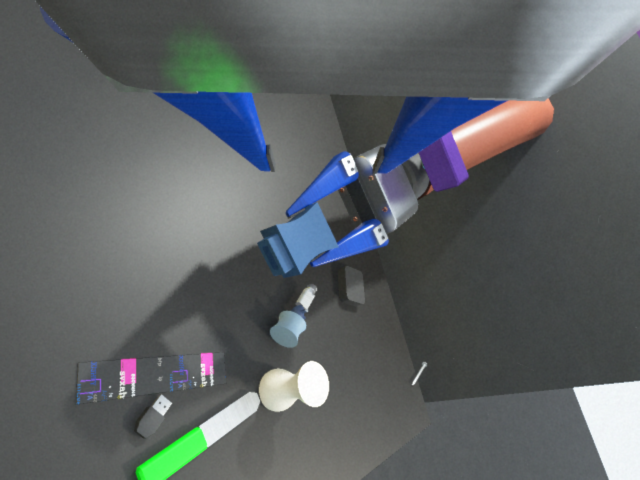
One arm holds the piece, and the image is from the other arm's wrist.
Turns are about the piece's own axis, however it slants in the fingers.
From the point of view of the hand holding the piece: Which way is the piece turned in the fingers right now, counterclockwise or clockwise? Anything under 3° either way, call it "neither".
neither

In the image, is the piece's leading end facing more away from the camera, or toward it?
Toward
